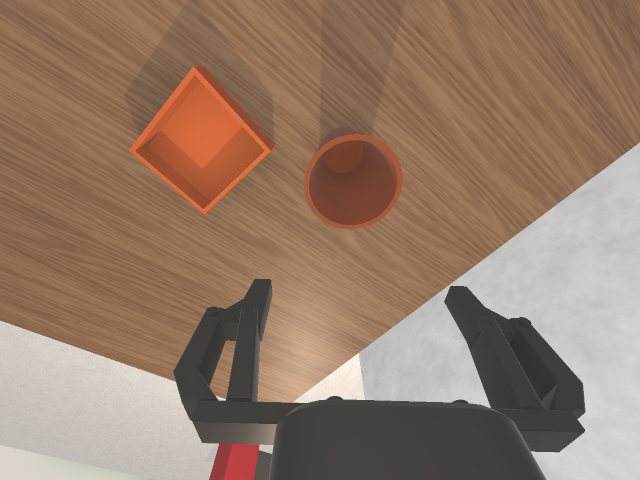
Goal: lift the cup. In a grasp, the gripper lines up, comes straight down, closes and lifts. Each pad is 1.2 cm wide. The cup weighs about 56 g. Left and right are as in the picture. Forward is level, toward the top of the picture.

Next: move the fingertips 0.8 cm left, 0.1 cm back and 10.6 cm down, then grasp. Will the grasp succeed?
No
